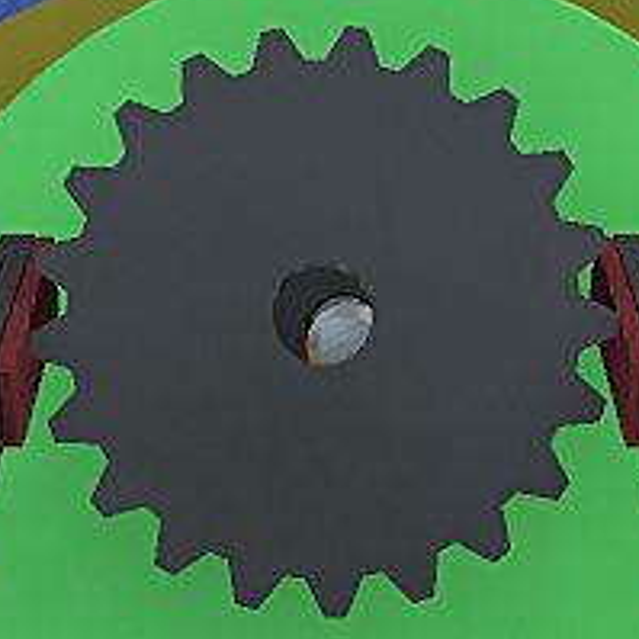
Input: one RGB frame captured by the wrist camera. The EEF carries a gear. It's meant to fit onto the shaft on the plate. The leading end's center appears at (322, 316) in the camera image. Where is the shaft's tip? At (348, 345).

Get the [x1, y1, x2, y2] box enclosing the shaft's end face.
[318, 315, 378, 376]
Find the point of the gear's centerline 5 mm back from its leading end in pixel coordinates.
(323, 314)
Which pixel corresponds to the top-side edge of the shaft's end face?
(348, 315)
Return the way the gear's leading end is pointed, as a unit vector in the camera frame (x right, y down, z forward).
[-0.02, 0.17, 0.99]
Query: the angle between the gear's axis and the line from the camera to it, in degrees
2°
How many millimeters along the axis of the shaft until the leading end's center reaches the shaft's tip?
Unclear when looking along the axis: about 0 to 15 mm. A side view would help.
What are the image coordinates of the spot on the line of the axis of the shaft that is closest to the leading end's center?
(349, 347)
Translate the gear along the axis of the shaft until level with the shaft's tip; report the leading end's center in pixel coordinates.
(322, 315)
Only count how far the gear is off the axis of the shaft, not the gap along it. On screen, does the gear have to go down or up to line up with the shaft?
Down
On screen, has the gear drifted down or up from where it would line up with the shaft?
Up
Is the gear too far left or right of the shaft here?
left
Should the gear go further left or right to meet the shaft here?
right
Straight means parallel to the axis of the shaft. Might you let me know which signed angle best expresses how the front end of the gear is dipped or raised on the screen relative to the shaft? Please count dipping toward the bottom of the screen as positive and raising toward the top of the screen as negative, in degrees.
+4°
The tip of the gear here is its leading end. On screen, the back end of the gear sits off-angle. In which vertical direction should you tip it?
Down
